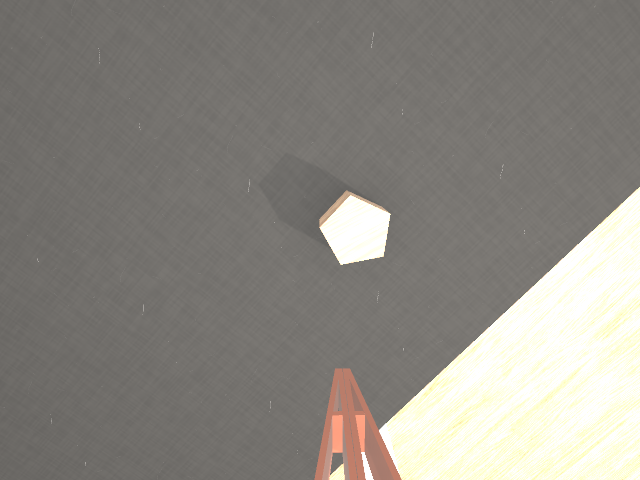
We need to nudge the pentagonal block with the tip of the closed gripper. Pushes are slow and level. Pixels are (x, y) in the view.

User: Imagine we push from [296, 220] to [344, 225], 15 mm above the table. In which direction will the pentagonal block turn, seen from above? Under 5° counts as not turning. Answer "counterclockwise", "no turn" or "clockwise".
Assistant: no turn
